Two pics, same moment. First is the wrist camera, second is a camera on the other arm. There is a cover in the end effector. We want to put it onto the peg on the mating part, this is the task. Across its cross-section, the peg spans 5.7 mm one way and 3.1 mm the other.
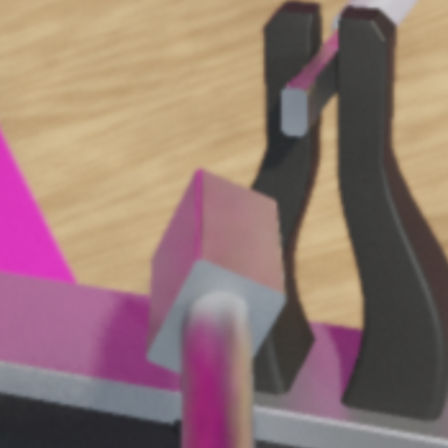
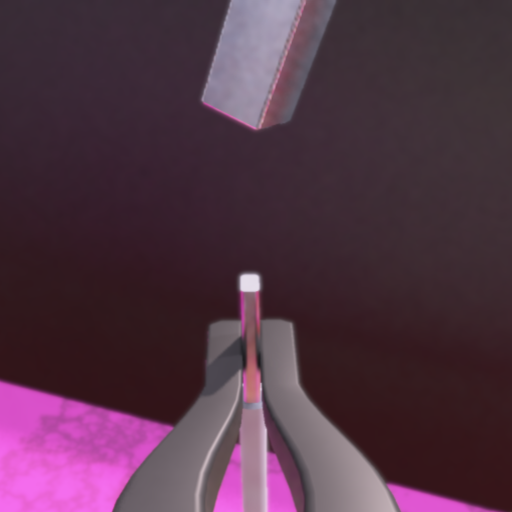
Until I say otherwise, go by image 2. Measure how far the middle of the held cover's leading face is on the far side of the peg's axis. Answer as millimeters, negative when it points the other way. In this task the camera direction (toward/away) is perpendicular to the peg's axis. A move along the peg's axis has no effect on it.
-1.9

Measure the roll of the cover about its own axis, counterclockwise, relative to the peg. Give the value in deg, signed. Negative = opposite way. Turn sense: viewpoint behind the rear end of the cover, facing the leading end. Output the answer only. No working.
-27

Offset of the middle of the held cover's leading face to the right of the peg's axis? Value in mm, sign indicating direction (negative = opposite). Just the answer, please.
0.2

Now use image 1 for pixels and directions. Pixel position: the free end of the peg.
[294, 112]

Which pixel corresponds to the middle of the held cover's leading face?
[213, 230]

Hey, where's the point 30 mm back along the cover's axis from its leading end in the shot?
[217, 388]

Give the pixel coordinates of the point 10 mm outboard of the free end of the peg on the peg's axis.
[267, 145]

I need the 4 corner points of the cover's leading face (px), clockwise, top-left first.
[197, 164], [279, 200], [228, 293], [149, 260]

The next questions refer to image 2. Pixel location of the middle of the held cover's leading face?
[247, 112]

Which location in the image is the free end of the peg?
[249, 282]

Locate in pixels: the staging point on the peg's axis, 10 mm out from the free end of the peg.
[248, 227]

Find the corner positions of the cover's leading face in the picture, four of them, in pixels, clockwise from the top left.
[199, 102], [237, 96], [290, 122], [258, 131]

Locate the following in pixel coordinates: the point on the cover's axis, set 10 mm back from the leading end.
[272, 38]

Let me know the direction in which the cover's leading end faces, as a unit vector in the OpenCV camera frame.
[-0.33, 0.80, 0.51]

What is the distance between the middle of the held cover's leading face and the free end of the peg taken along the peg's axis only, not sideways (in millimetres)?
28.3 mm

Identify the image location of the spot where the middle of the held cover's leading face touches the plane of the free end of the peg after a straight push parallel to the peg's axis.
[250, 288]

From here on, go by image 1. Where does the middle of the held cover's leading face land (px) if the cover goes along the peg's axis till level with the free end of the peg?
[295, 127]
